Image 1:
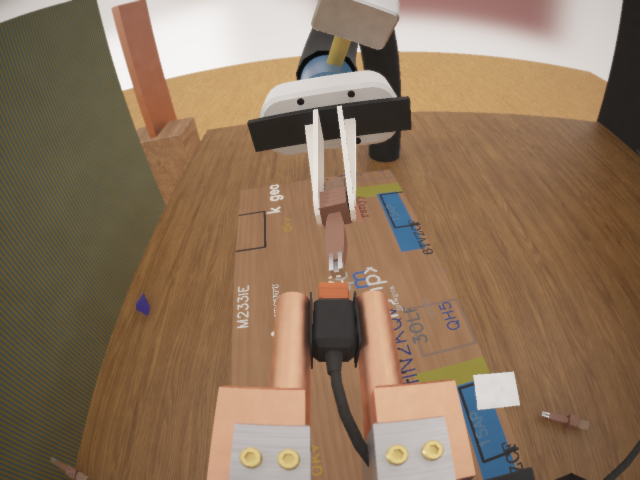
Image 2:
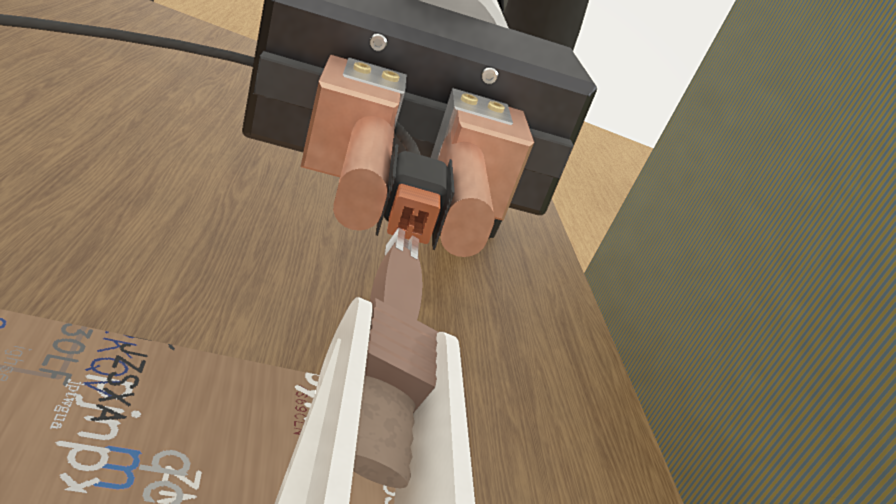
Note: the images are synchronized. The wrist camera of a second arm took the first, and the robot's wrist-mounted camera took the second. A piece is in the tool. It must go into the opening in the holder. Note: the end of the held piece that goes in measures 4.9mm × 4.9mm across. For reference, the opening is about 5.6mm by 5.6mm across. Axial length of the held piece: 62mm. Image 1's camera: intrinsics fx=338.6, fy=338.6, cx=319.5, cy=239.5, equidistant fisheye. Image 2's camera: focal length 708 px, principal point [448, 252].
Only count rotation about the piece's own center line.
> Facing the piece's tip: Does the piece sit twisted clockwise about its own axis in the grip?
no
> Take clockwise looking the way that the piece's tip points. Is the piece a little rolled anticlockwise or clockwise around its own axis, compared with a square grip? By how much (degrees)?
clockwise, 7°
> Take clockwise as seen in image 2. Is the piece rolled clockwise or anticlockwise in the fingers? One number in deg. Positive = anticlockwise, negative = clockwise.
-7
